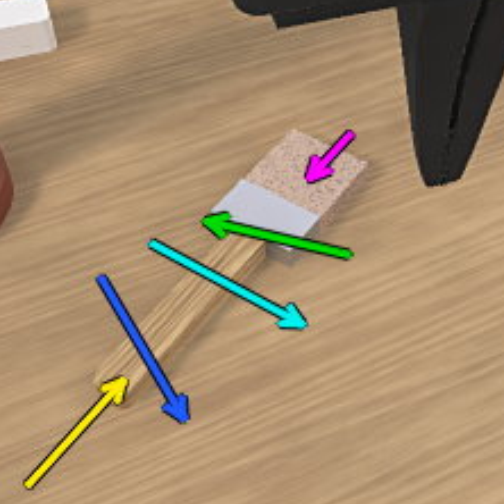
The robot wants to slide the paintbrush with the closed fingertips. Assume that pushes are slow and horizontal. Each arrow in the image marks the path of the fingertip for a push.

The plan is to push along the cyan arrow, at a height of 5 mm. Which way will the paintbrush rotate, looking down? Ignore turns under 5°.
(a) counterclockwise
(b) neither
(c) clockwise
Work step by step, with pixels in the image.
The push goes from (152, 243) to (301, 323).
In the image, it goes mostly right.
The center of mass is at (252, 237).
The push's line passes below the center of mass.
Pushing right, below the center of mass, turns it counterclockwise.
Answer: a
